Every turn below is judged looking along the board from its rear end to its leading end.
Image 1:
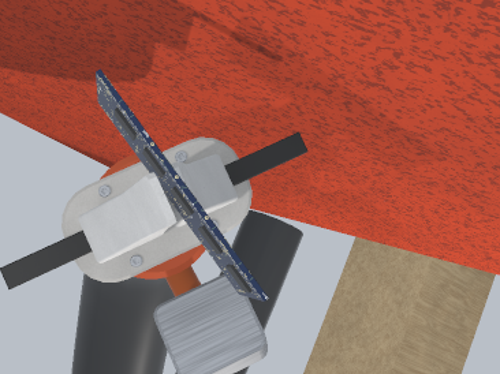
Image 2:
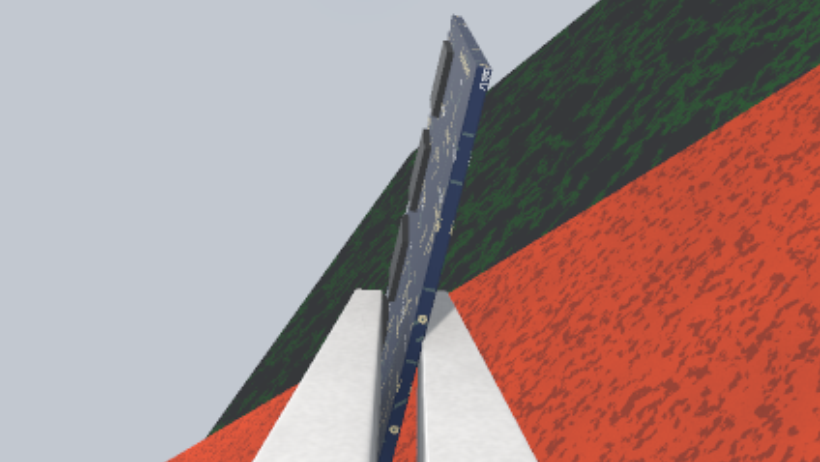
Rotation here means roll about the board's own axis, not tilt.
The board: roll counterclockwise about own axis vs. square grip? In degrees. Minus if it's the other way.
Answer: -12
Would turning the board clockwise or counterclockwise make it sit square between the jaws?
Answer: counterclockwise
